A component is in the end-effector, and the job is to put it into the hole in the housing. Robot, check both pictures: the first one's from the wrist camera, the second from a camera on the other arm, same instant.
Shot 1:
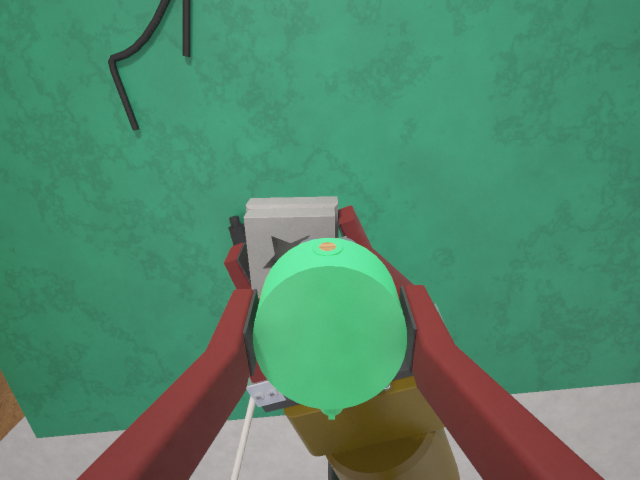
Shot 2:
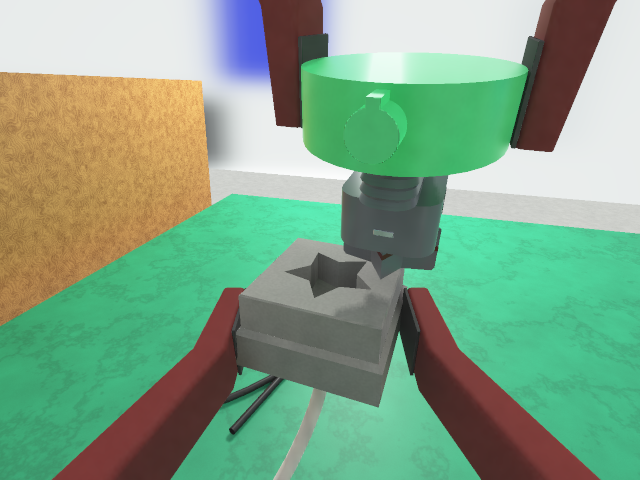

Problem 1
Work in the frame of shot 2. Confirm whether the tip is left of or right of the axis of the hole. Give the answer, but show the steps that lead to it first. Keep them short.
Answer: Tip at (389, 254), hole at (331, 273)
Gap along the axis ≈ 7.3 mm
Pushed straight in, it lands at (387, 277)
Its miss has a component of 56.4 px right
Scale that way ≈ 3.52 px/mm
Offset = 56.4 / 3.52 = 16.0 mm
Final answer: right
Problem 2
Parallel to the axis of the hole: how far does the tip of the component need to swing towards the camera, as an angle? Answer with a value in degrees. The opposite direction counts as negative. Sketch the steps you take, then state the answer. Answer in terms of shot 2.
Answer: Tip at (389, 254)
30 mm back along its center line: (401, 147)
If it were straight, that would be at (401, 144)
The difference has a component of 2.9 px towards the camera
At about 0.83 px/mm, that's 2.9 / 0.83 = 3.5 mm
Its tail end leans asin(3.5 / 30) = 7° that way, so its tip points away from the camera
Final answer: +7
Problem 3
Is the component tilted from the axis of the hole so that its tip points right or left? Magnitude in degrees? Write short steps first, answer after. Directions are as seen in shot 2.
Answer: Tip at (389, 254)
30 mm back along its center line: (401, 147)
If it were straight, that would be at (401, 144)
The difference has a component of 1.0 px left
At about 4.25 px/mm, that's 1.0 / 4.25 = 0.2 mm
Its tail end leans asin(0.2 / 30) = 0° that way
Final answer: 0 deg
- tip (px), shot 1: (327, 257)
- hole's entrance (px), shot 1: (291, 259)
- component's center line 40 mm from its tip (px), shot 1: (329, 327)
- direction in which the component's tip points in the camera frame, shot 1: [0.00, -0.48, 0.88]
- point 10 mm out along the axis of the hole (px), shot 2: (332, 241)
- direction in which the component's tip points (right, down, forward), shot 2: [0.00, 0.86, 0.51]
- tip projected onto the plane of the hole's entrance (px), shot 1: (327, 250)
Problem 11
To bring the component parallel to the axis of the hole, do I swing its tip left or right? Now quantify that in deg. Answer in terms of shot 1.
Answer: right, 2 deg
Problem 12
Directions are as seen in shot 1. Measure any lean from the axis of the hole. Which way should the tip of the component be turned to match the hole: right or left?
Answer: Right
